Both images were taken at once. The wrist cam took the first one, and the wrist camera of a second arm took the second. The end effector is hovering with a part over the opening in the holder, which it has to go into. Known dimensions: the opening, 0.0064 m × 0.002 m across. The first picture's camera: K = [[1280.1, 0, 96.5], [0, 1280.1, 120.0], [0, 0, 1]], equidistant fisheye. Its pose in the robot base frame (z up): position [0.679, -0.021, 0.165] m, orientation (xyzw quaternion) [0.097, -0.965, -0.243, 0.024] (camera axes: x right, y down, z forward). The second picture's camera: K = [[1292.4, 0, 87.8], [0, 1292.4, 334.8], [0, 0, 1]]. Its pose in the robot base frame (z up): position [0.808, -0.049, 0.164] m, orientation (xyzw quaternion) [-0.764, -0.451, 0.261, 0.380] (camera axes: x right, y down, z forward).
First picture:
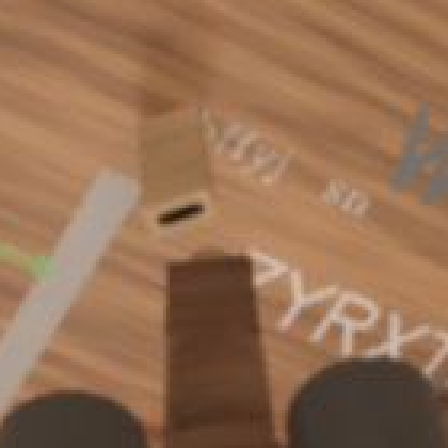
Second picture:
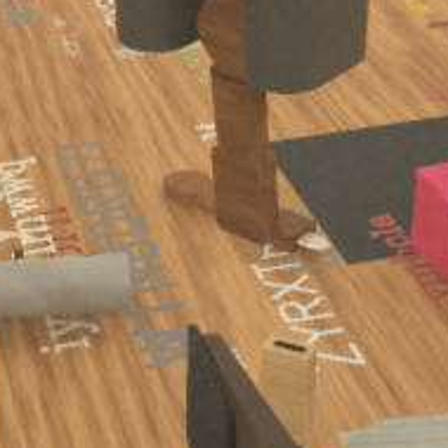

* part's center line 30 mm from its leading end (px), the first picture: [216, 389]

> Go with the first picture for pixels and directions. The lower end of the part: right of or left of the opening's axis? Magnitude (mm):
right, 2.9 mm

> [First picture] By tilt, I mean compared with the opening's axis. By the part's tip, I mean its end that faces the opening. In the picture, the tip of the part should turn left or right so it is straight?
left
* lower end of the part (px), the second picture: [250, 262]
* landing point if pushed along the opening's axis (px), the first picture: [196, 157]
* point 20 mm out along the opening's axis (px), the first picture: [189, 305]

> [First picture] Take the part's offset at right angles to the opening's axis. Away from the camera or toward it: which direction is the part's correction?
Away from the camera.

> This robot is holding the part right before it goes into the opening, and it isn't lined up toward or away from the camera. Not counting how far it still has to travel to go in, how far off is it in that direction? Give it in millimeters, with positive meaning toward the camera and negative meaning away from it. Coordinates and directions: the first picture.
+8.3 mm
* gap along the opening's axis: 21.1 mm
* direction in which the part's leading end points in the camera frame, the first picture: [0.05, -0.34, 0.94]
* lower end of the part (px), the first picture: [208, 250]
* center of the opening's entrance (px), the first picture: [180, 214]
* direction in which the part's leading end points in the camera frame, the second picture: [0.14, 0.72, 0.68]

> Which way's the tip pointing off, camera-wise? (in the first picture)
Away from the camera.
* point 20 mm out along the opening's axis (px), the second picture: [293, 253]

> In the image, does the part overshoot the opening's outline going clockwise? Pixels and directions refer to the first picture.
Yes.

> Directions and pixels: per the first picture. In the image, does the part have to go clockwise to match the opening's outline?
No.
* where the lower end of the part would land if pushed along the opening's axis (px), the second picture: [248, 361]
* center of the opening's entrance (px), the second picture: [289, 346]

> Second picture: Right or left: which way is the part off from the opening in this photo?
It's off to the left.

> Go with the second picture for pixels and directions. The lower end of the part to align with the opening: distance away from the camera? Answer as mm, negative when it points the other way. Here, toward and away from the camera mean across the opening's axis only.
+5.0

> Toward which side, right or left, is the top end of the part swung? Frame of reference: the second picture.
left

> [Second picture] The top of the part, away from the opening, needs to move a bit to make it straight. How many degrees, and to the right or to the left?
4° to the right
